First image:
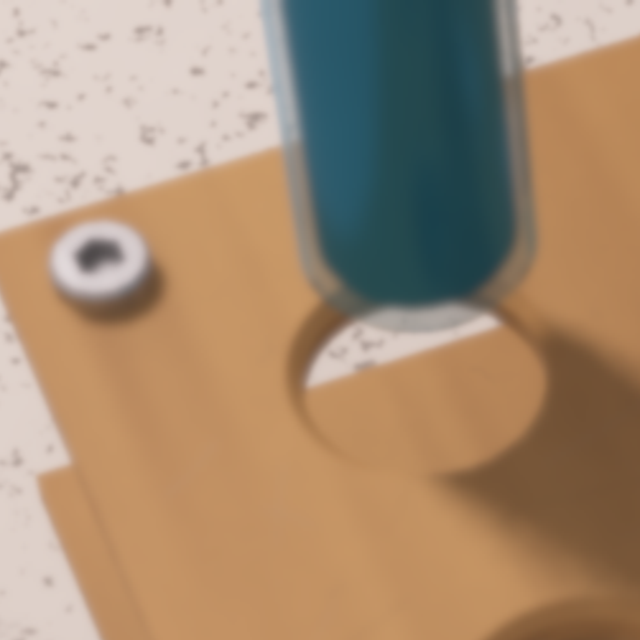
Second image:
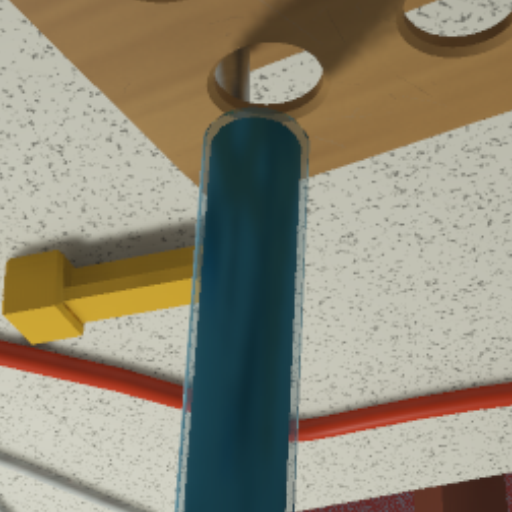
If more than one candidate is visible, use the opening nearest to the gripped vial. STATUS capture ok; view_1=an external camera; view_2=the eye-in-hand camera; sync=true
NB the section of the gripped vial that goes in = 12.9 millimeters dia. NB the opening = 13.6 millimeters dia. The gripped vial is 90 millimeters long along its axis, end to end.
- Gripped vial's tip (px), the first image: (420, 254)
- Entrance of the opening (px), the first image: (423, 368)
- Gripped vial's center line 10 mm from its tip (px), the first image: (403, 118)
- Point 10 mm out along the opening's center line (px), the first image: (412, 249)
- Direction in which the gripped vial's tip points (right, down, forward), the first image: [0.02, 0.57, 0.82]
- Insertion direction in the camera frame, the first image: [-0.01, 0.52, 0.85]
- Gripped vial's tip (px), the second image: (256, 136)
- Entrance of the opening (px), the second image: (268, 85)
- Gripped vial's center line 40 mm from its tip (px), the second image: (238, 441)
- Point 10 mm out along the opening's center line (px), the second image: (269, 151)
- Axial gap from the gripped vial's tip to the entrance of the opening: 7.8 mm
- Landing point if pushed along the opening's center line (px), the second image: (256, 84)
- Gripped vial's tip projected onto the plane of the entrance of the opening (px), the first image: (428, 346)
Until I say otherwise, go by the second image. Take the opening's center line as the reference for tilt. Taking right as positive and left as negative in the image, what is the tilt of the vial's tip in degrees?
3°
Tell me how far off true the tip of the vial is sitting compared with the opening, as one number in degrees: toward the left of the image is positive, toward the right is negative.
-3°
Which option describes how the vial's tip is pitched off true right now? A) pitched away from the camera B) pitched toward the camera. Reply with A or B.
B
